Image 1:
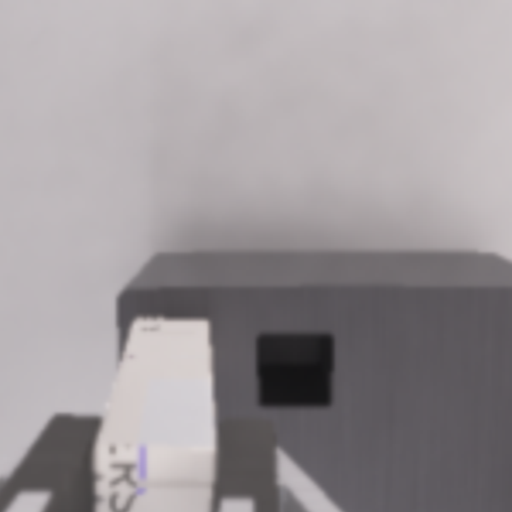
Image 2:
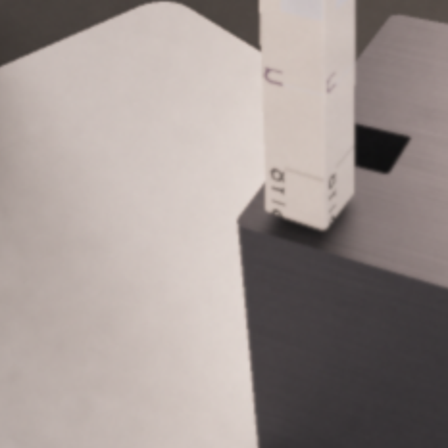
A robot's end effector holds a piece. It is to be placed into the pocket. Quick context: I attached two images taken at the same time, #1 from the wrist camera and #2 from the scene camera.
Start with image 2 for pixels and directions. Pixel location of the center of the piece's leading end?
[309, 202]
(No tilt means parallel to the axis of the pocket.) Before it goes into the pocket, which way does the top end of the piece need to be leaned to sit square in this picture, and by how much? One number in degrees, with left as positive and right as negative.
2°
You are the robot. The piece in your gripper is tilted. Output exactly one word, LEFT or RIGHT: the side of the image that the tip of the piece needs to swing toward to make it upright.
RIGHT
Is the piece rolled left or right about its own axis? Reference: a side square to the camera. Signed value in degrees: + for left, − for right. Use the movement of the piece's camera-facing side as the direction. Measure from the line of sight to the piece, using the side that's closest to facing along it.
27
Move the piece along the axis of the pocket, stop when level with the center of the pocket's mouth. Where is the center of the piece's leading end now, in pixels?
[310, 209]
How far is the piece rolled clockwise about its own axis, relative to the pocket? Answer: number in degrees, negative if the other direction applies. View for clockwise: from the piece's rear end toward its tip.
2
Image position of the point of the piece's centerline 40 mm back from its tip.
[308, 36]
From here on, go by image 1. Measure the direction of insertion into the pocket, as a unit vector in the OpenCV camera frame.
[0.01, -0.28, 0.96]
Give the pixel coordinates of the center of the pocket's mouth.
[295, 370]
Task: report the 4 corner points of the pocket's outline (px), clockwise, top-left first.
[256, 332], [333, 332], [333, 407], [257, 408]
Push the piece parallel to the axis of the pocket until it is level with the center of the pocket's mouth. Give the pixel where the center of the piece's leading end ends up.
[171, 353]
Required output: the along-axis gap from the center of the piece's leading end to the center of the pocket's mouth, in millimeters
1.9 mm
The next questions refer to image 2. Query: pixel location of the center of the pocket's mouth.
[369, 147]
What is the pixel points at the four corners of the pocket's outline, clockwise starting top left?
[351, 122], [412, 136], [388, 175], [325, 159]
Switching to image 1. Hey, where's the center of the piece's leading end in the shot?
[170, 355]
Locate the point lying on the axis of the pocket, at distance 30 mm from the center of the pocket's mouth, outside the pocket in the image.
[302, 408]
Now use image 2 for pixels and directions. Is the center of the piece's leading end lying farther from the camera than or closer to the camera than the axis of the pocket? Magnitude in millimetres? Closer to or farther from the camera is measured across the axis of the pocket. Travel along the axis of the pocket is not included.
Closer, 20.3 mm
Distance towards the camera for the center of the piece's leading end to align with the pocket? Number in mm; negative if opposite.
-20.3
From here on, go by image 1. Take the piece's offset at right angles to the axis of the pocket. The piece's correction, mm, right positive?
24.1 mm
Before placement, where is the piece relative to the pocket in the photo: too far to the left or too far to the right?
It's too far to the left.
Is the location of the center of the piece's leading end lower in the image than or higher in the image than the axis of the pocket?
Higher
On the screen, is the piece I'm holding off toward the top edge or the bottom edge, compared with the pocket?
top
